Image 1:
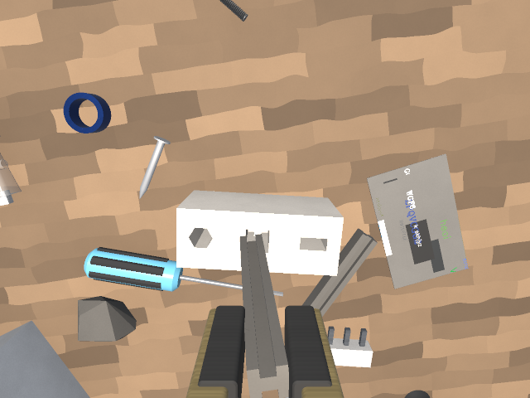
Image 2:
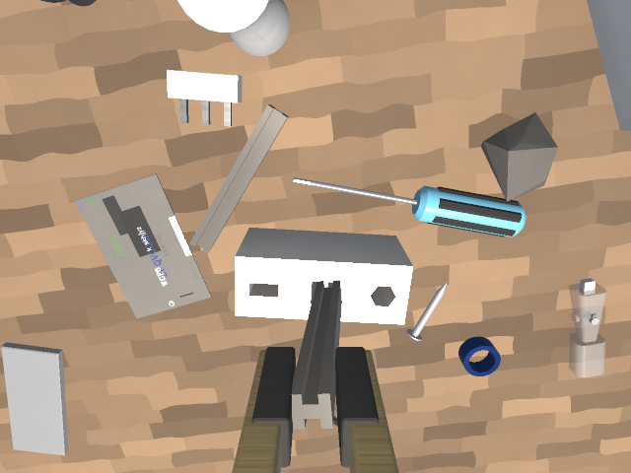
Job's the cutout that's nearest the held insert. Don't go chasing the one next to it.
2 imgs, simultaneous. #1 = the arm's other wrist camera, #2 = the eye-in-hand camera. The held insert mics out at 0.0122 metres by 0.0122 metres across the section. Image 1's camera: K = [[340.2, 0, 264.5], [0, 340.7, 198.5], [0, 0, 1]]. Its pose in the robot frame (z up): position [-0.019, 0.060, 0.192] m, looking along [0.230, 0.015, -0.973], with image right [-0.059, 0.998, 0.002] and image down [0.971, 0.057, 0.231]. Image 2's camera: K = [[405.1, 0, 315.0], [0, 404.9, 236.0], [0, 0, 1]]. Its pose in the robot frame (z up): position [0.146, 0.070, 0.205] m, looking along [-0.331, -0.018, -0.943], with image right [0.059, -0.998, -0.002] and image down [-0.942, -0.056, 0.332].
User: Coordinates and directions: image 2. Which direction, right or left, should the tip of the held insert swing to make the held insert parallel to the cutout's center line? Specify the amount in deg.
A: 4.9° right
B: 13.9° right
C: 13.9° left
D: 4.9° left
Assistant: D
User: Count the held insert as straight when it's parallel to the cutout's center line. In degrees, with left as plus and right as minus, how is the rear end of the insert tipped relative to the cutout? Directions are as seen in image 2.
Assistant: +4.9°
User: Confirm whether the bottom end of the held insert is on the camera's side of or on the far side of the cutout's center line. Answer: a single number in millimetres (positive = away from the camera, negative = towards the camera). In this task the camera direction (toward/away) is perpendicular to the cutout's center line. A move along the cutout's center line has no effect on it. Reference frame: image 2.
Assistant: -1.6
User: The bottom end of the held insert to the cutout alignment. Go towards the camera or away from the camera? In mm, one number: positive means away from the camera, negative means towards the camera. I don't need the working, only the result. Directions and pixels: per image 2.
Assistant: 1.6
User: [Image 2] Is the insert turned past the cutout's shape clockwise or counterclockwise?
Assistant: counterclockwise
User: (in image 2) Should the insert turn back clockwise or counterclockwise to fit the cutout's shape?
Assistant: clockwise
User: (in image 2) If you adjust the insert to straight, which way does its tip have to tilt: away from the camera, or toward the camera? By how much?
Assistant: Toward the camera, 4.9 degrees
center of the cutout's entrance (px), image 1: (257, 241)
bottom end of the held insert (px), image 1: (251, 245)
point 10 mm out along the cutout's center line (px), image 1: (256, 247)
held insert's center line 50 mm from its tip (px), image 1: (258, 297)
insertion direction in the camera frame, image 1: [0.00, -0.23, 0.97]
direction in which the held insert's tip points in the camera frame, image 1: [-0.09, -0.31, 0.95]
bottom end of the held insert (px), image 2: (329, 291)
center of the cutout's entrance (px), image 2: (323, 293)
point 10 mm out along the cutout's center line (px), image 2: (324, 302)
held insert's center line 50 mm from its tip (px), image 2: (322, 339)
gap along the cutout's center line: 1.5 mm
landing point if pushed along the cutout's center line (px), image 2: (329, 290)
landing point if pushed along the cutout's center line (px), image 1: (251, 244)
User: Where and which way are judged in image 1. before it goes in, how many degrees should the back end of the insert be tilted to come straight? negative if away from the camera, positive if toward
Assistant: +4.1°
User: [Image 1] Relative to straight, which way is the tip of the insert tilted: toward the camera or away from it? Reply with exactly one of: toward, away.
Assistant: toward
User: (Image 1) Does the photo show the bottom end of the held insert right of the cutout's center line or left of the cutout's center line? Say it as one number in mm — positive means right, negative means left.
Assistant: -2.8
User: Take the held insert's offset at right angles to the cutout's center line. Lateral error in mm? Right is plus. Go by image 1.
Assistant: -2.8 mm
